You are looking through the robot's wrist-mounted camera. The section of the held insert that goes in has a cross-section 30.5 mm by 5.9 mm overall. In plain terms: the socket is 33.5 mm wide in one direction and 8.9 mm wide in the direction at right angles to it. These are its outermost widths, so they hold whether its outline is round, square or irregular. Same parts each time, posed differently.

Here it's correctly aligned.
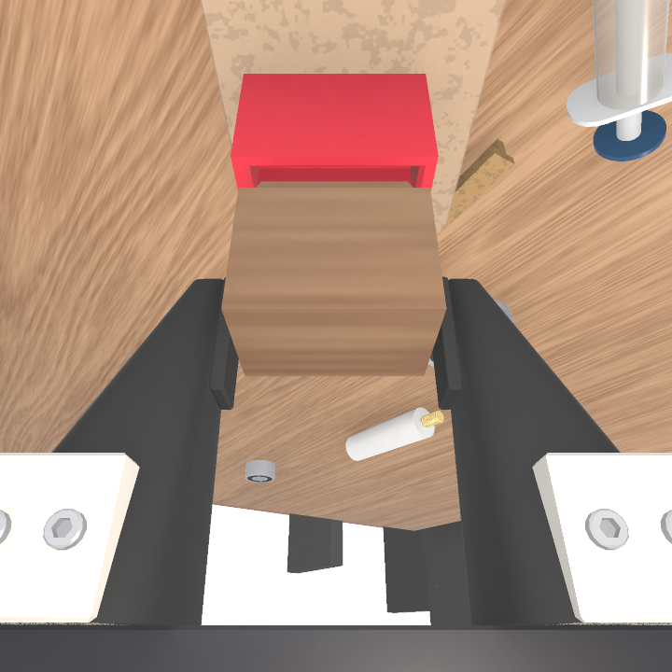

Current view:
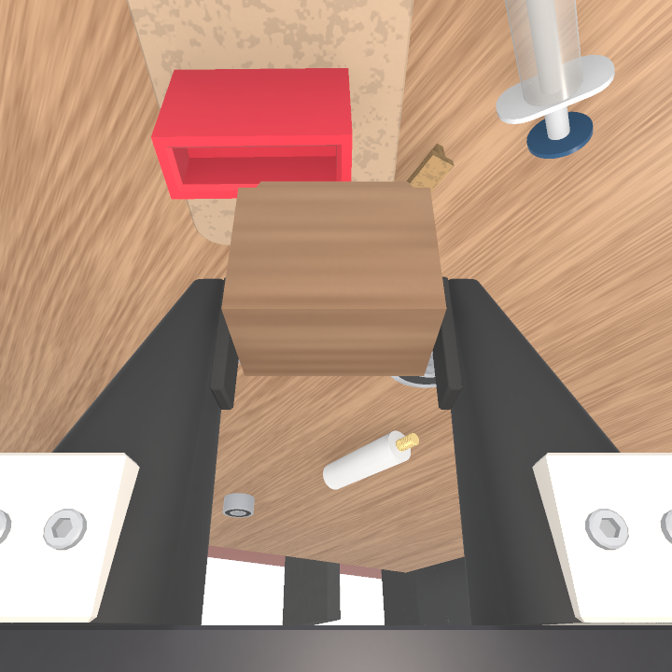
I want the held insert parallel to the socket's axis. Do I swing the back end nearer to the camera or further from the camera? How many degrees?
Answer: nearer, 5°
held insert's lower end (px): (334, 192)
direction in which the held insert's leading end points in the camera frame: [0.00, -0.86, 0.51]

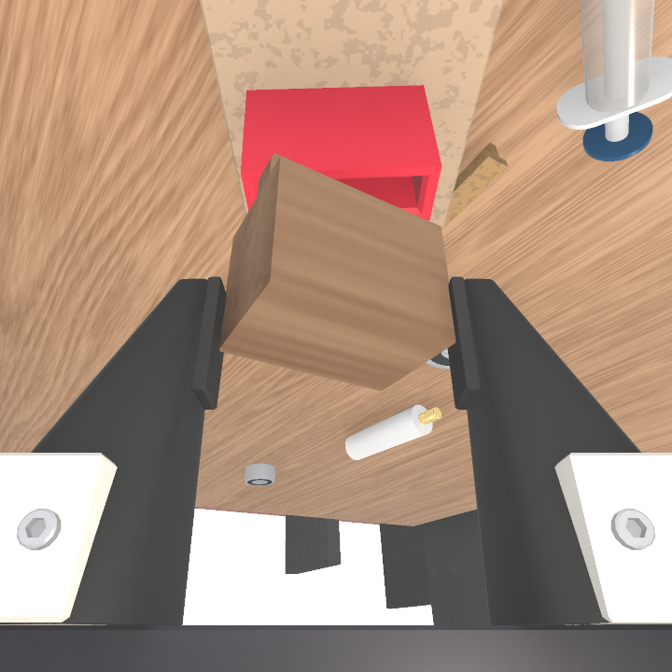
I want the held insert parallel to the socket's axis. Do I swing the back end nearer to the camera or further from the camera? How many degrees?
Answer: 0°
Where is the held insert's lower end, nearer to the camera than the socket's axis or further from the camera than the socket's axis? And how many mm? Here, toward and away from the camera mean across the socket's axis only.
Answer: nearer, 3 mm
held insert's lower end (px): (335, 192)
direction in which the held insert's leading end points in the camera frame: [0.00, -0.86, 0.51]

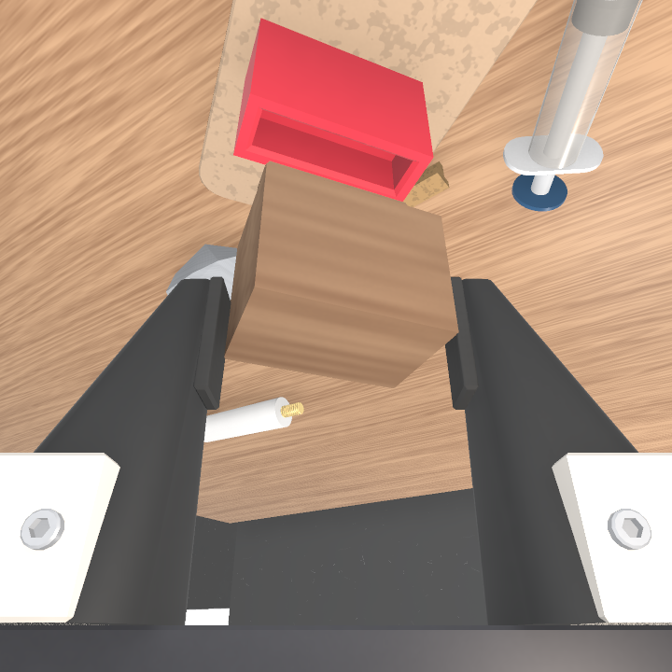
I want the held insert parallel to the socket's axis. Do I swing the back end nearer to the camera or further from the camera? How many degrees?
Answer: 0°
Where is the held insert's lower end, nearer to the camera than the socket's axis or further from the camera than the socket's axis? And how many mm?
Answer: 0 mm
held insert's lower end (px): (335, 192)
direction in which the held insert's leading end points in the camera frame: [0.00, -0.86, 0.52]

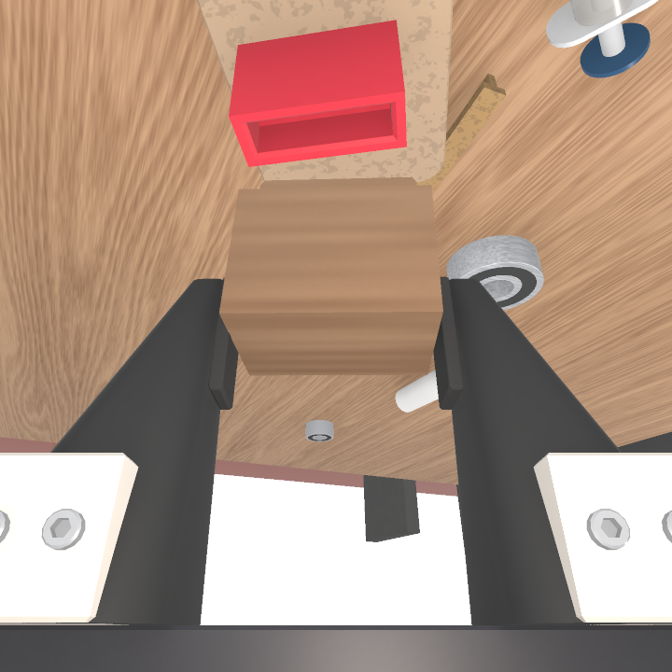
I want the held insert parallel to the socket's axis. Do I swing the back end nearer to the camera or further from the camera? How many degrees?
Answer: further, 1°
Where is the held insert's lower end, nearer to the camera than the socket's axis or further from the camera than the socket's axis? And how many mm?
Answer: nearer, 6 mm
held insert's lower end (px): (338, 189)
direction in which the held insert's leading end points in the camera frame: [0.02, -0.88, 0.48]

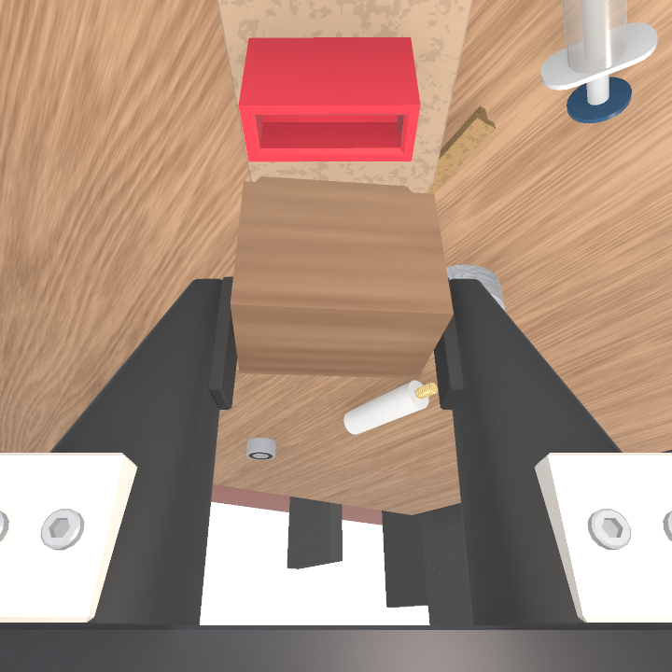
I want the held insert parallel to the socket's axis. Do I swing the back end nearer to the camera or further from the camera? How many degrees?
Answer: 0°
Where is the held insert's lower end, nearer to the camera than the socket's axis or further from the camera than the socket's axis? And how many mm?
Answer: nearer, 4 mm
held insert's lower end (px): (333, 191)
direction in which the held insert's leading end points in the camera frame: [-0.02, -0.86, 0.51]

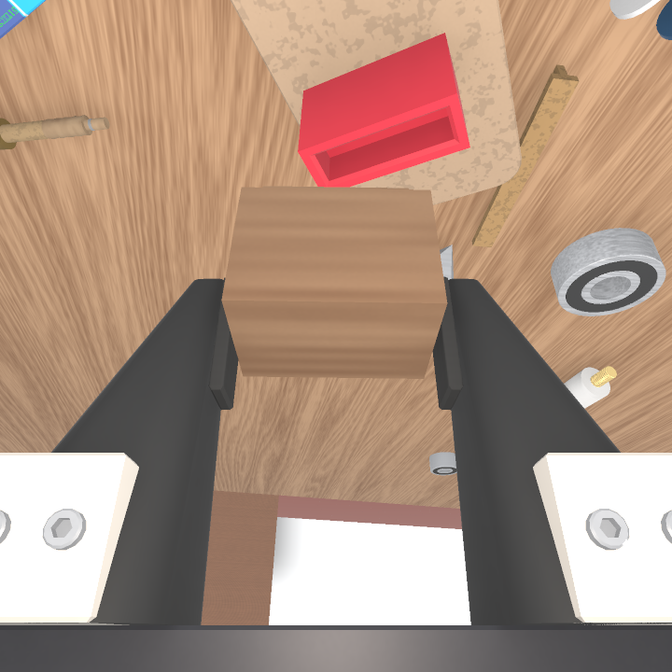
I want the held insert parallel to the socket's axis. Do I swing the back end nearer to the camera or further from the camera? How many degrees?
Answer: further, 1°
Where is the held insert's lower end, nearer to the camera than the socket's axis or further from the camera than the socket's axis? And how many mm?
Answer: nearer, 9 mm
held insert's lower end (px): (336, 198)
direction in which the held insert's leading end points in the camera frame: [0.01, -0.82, 0.57]

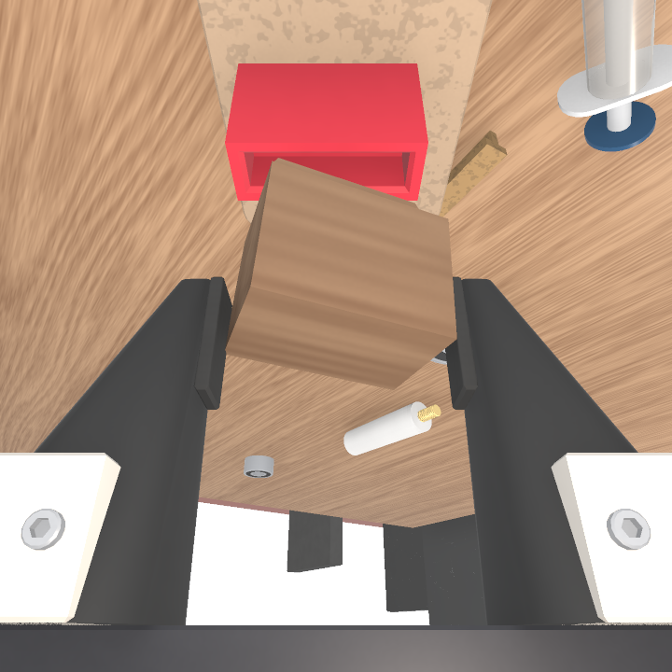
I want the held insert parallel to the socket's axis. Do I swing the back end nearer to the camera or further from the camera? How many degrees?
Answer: nearer, 1°
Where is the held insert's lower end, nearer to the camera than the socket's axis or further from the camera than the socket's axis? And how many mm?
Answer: 0 mm
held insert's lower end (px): (344, 191)
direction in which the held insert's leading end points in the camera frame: [0.06, -0.87, 0.50]
